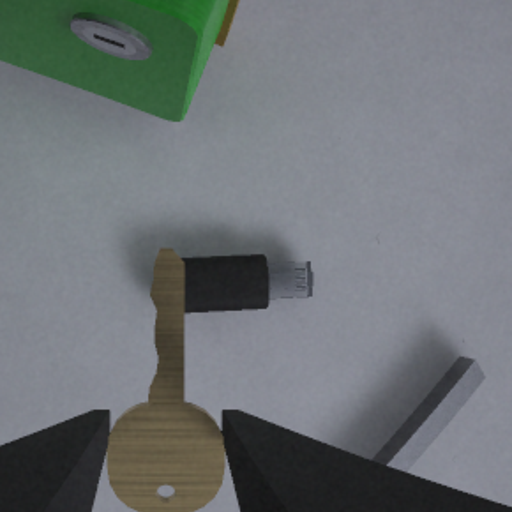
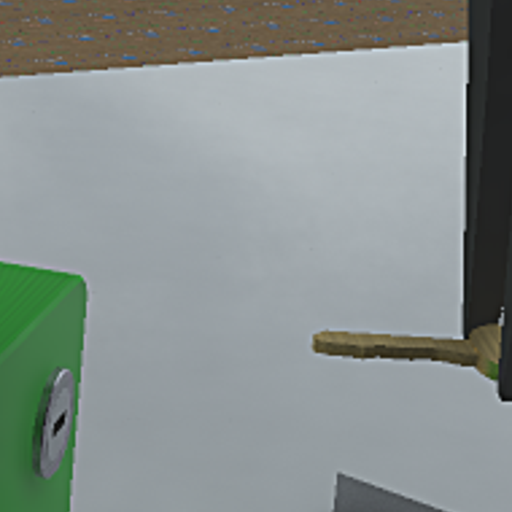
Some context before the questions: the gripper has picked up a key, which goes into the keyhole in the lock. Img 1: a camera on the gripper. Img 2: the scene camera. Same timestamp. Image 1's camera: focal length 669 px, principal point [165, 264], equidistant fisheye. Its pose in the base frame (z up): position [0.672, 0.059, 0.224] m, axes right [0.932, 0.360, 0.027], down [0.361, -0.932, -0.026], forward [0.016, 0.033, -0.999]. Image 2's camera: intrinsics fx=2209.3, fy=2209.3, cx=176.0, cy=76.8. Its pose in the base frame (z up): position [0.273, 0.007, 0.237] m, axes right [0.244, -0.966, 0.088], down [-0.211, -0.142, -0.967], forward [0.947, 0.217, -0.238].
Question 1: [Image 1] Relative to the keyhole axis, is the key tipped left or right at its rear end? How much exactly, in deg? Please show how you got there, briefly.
Tip at [165, 248]
50 mm back along its center line: [165, 485]
If it were straight, that would be at [79, 471]
The difference has a component of 85.0 px right
At about 4.7 px/mm, that's 85.0 / 4.7 = 18.1 mm
Its rear end leans asin(18.1 / 50) = 21° that way, so its tip points left
Answer: 21° right
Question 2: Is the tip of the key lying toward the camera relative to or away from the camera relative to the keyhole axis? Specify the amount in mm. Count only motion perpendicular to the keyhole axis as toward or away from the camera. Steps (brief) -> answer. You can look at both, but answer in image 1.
Image 1: tip at [165, 248], keyhole at [109, 41]
Image 2: tip at [313, 343], keyhole at [58, 423]
Let g be the gap along the axis, d the offset away from image 1's camera, and s the offset to the right in image 1
s ≈ 28.4 mm
In image 1 it looks 33.7 mm out along the axis: 0.95 g + 0.31 d - 0.03 s = 33.7
In image 2 it looks -23.9 mm across the axis (down is positive): 0.95 d - 0.31 s = -23.9
Solving: g = 41.6 mm, d = -15.9 mm
Answer: 15.9 mm toward
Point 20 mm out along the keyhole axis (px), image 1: [76, 117]
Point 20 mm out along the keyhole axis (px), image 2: [162, 443]
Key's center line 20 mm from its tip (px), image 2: [413, 349]
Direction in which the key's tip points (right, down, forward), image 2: [-0.99, -0.08, -0.15]
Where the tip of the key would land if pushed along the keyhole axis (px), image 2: [108, 308]
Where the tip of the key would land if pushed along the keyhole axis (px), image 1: [235, 67]
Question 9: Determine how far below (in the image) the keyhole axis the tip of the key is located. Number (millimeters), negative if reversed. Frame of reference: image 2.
-23.3
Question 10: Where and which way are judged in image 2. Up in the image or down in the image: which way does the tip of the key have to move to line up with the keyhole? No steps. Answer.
Down
